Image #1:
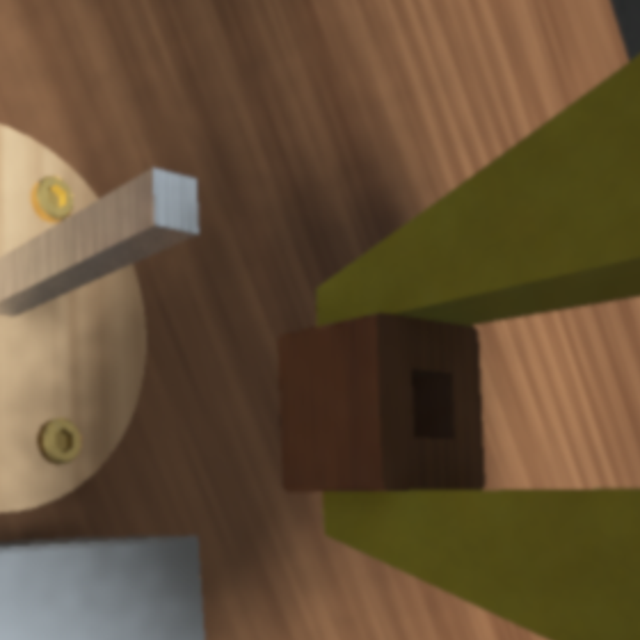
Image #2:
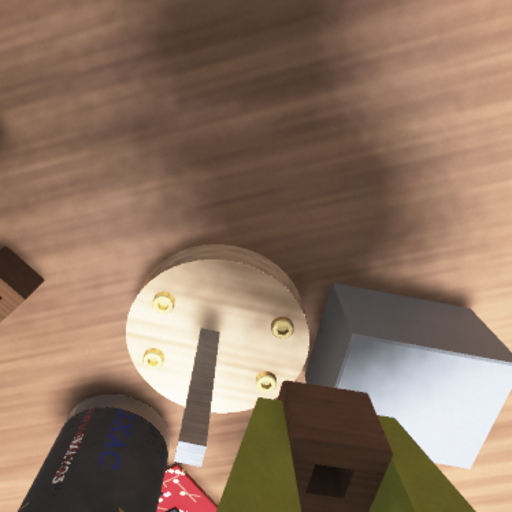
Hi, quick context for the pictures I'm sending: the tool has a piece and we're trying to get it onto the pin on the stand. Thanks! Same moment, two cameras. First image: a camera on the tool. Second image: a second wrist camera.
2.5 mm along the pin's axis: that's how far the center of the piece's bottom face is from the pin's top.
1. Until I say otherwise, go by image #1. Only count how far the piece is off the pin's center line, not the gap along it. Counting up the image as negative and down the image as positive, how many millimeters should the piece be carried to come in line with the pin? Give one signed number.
-27.0 mm

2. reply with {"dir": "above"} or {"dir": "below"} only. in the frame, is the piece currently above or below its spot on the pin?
{"dir": "below"}

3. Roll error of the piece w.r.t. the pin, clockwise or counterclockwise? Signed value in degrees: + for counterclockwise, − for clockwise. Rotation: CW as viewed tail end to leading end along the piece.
1

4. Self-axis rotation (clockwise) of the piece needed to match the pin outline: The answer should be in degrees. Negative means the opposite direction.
1

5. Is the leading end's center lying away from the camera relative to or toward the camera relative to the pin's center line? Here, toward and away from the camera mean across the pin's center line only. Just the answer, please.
Away

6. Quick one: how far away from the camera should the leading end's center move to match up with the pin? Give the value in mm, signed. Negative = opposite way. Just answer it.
-11.1

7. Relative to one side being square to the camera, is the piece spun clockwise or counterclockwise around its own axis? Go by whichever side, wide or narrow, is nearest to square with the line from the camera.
Clockwise
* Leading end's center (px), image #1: [330, 415]
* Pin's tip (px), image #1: [175, 201]
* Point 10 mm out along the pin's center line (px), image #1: [251, 162]
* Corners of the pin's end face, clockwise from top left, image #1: [152, 167], [196, 179], [198, 233], [154, 224]
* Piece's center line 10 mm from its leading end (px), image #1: [418, 406]
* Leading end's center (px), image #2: [315, 418]
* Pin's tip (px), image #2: [190, 454]
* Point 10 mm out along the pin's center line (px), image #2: [181, 506]
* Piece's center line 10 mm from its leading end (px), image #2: [327, 472]
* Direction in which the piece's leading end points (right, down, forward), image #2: [0.00, -0.29, 0.96]
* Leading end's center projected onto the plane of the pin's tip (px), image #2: [312, 407]
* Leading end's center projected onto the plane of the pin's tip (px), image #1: [311, 418]

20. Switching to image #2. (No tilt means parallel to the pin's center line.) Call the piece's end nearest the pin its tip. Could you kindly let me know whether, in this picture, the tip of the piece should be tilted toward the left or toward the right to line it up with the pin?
The tip should be tilted toward the right.

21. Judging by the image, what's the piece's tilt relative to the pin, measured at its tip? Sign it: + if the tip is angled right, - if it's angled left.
-2°

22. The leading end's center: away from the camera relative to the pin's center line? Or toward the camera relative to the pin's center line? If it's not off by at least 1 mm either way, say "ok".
Toward

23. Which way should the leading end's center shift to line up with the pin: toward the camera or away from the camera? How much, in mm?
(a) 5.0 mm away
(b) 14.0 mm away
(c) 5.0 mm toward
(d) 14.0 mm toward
b
